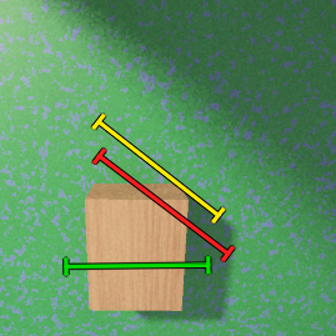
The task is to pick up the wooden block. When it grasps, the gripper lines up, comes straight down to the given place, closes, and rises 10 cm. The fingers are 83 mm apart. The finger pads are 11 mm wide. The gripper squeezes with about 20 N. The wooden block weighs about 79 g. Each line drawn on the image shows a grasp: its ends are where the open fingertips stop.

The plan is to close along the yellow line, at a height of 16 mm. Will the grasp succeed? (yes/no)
no
